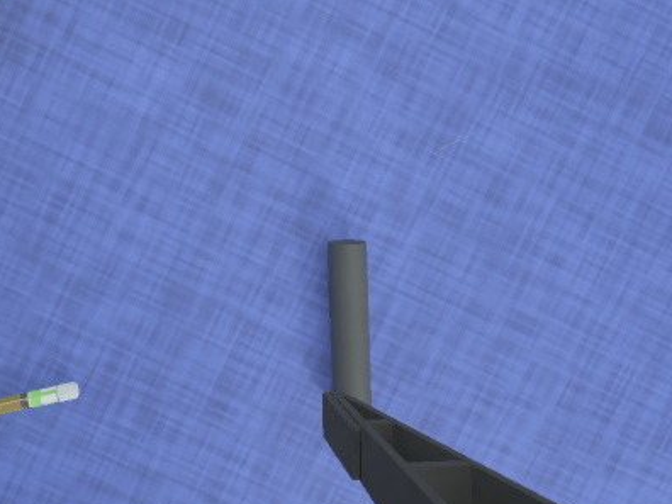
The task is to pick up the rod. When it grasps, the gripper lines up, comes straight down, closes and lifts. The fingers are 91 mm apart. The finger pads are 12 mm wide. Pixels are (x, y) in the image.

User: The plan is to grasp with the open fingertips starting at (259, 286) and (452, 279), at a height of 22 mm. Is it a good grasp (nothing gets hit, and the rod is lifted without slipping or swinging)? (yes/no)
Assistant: no
